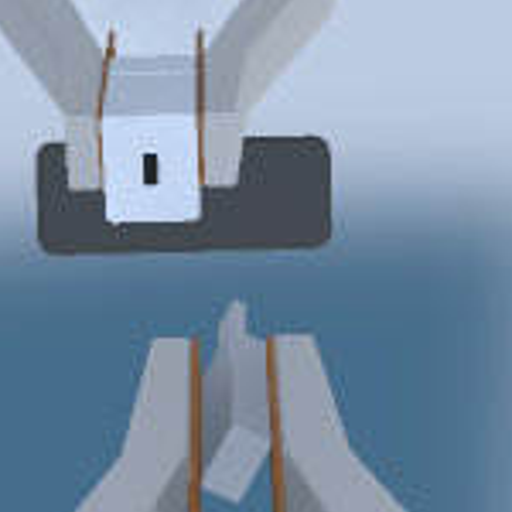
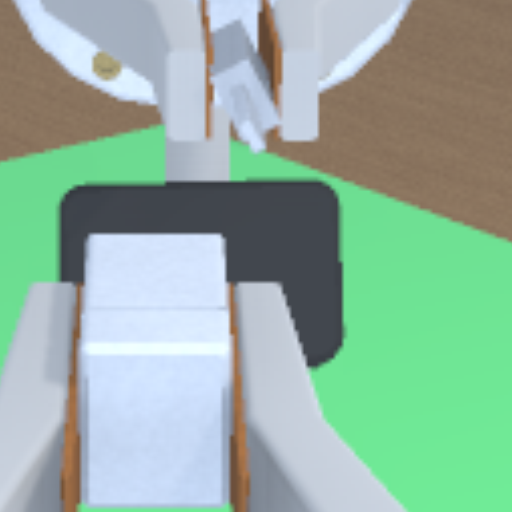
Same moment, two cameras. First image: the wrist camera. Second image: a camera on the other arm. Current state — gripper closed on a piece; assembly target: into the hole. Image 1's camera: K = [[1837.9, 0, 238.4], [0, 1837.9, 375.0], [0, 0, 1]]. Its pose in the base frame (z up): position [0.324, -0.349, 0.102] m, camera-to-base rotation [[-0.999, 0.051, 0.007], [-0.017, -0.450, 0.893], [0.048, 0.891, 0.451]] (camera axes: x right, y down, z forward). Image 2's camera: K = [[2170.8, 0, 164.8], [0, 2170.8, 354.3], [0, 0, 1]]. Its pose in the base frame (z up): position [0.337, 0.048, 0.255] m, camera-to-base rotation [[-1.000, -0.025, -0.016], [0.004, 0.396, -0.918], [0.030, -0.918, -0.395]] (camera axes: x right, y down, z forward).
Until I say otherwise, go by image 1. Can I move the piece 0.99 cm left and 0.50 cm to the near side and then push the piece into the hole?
Not yet. Swing the piece's back end 4° to the far side, pivoting on its tip. Roll it 28° counterclockwise, as seen from its back end. Then make that move, and slide it straight in.
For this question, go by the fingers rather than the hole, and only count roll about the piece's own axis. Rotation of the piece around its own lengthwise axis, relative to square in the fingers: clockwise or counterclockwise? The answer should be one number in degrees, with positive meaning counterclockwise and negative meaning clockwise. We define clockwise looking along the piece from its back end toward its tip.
-28
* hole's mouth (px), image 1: (150, 169)
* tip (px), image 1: (231, 313)
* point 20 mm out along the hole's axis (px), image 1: (146, 232)
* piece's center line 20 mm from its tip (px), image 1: (233, 386)
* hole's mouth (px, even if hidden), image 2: (155, 309)
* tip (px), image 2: (251, 136)
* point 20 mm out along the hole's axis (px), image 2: (155, 226)
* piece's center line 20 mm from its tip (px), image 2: (243, 89)
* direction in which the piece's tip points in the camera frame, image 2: [0.01, 0.35, -0.94]
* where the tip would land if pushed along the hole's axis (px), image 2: (265, 251)
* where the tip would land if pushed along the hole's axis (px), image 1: (228, 207)
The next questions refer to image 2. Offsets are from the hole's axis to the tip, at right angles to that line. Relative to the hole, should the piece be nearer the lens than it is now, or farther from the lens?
Farther
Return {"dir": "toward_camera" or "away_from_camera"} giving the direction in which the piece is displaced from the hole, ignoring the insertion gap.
{"dir": "toward_camera"}
